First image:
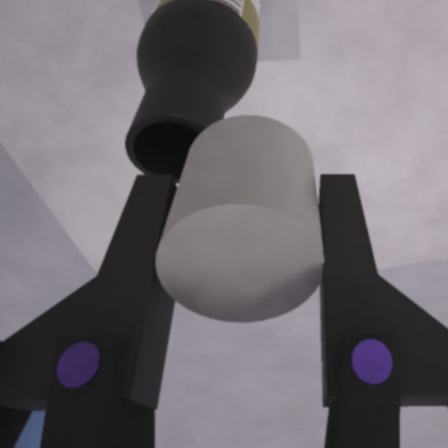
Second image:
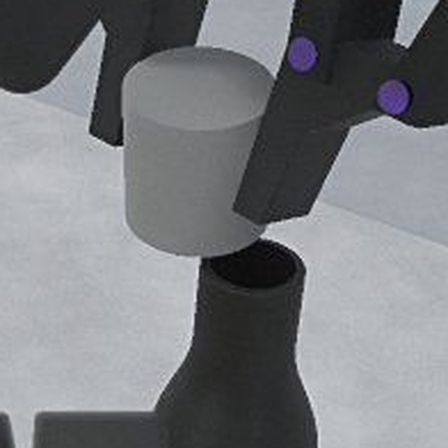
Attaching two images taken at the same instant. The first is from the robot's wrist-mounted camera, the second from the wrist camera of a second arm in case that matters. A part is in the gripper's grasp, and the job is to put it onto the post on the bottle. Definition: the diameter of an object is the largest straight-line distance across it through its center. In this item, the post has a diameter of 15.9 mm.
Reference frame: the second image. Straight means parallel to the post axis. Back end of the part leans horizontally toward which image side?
Left
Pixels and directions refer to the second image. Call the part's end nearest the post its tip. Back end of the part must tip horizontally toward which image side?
Right
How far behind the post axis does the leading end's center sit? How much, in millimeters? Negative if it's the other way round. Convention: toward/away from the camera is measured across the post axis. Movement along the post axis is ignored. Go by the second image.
+10.6
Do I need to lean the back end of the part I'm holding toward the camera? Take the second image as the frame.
No.
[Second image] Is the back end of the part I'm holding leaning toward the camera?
Yes.
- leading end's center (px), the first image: [251, 169]
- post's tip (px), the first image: [172, 151]
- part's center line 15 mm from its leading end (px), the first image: [245, 227]
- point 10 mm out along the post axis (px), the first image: [160, 192]
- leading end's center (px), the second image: [197, 213]
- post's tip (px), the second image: [253, 264]
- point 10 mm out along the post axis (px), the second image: [259, 207]
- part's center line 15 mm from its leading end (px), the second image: [199, 132]
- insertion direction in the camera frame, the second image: [-0.10, 0.84, 0.54]
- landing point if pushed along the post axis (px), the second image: [197, 220]
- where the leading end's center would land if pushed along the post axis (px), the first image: [251, 164]
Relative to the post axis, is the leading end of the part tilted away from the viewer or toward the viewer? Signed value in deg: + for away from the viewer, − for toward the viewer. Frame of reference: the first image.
+6
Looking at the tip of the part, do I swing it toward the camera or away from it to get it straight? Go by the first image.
Toward
